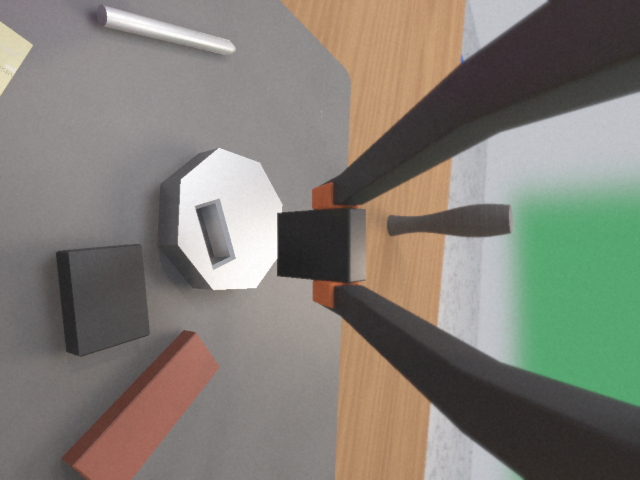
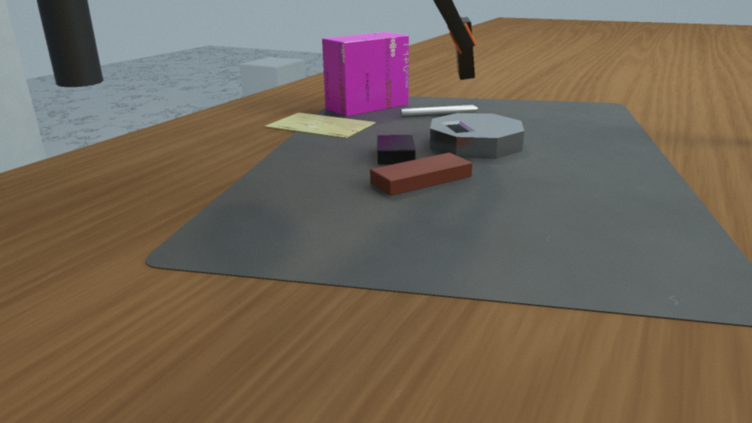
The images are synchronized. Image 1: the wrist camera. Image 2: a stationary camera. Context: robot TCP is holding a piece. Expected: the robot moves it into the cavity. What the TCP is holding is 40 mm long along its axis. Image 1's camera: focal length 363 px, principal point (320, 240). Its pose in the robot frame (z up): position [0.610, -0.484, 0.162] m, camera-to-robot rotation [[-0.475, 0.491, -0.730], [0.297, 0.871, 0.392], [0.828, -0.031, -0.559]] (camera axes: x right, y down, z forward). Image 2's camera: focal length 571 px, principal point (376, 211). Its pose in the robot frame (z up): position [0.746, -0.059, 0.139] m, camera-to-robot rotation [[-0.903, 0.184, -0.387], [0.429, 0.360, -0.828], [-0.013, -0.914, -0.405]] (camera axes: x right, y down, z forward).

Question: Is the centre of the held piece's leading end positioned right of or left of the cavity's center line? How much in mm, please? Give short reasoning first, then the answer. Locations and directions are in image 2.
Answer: Leading end at (466, 75), cavity at (458, 126)
Gap along the axis ≈ 41.5 mm
Pushed straight in, it lands at (463, 128)
Its miss has a component of 5.5 px right
Scale that way ≈ 1.28 px/mm
Offset = 5.5 / 1.28 = 4.3 mm
Answer: right, 4.3 mm

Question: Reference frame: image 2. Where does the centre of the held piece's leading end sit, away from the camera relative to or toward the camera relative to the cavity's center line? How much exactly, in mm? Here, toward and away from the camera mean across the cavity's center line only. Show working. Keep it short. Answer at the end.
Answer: Image 2: leading end at (466, 75), cavity at (458, 126)
Image 1: leading end at (285, 244), cavity at (216, 233)
Let g be the gap along the axis, d the offset away from image 2's camera, and s the offset to the right in image 2
s ≈ 4.3 mm
In image 2 it looks 38.4 mm out along the axis: 0.96 g + 0.27 d = 38.4
In image 1 it looks 6.5 mm across the axis (down is positive): -0.99 d + 0.14 s = 6.5
Solving: g = 41.7 mm, d = -6.0 mm
Answer: toward, 6.0 mm

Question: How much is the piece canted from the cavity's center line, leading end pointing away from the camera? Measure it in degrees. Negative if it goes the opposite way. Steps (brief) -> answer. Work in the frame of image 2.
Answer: If it were straight, the piece would be seen about 80° from end-on
It's seen about 77° from end-on
Its rear end leans 80 - 77 = 3° toward the camera, so its leading end points away from the camera
Answer: 3

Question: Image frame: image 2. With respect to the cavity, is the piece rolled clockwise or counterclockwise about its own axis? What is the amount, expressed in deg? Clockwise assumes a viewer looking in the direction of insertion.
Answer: clockwise, 18°
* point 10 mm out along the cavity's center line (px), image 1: (230, 233)
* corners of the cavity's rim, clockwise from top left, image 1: (198, 208), (217, 202), (232, 256), (214, 265)
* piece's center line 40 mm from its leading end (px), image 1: (358, 245)
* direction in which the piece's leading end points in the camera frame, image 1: [-0.75, 0.00, 0.66]
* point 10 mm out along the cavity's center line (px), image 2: (458, 114)
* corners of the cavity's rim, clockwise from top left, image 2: (444, 122), (458, 121), (472, 131), (457, 132)
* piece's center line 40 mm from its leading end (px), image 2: (461, 20)
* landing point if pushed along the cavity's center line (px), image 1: (222, 246)

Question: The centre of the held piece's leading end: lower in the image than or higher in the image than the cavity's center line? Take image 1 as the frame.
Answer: lower

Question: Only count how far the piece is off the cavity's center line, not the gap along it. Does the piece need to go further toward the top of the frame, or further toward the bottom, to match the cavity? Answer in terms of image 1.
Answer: Further toward the top
